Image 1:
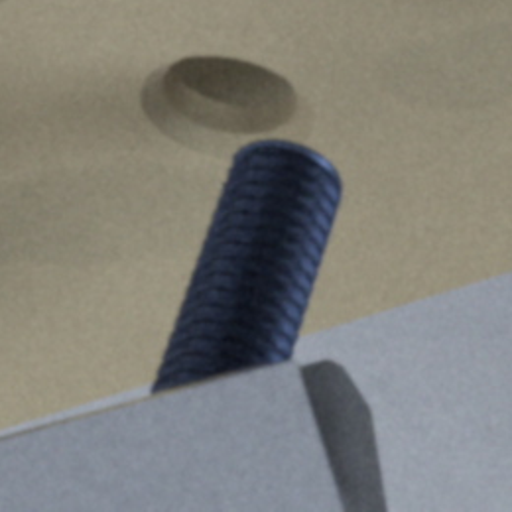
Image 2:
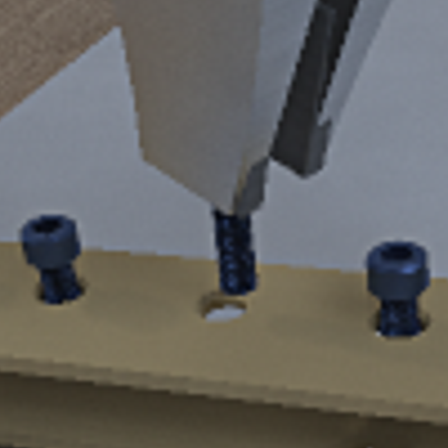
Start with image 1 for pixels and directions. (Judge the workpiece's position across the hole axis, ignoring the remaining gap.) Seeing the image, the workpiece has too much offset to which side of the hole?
The right
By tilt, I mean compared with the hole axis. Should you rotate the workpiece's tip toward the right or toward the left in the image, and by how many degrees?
Toward the left, 6°
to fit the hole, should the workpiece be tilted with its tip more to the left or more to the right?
left
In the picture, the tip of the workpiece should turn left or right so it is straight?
left
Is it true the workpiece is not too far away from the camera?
Yes
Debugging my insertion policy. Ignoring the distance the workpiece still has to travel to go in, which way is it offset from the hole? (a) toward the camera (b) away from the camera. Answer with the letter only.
a
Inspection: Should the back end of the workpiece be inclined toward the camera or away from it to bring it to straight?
The back end should be inclined 4° away from the camera.
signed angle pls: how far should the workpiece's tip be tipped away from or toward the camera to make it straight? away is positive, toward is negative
-4°
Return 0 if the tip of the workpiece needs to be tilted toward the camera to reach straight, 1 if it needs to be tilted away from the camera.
0
